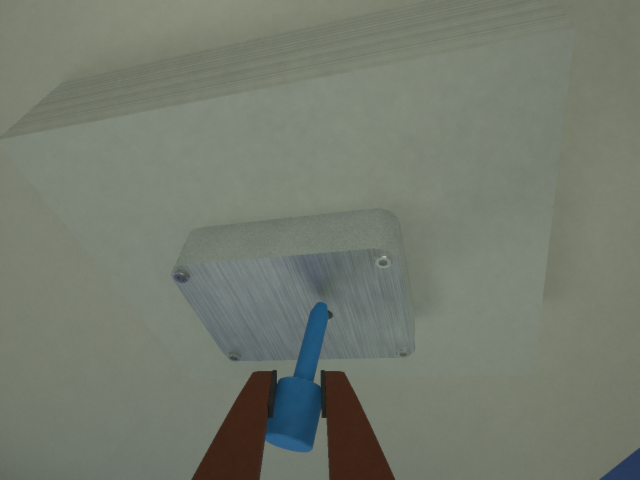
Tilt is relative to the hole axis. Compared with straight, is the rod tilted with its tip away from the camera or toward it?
It's tilted with its tip toward the camera.

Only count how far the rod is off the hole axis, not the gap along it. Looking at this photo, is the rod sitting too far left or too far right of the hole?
It's sitting too far left.

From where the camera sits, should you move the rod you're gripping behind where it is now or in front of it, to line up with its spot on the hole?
Behind

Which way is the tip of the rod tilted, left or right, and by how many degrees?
Right, 5 degrees

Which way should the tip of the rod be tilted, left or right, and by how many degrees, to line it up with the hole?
Left, 5 degrees

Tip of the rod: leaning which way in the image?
Right
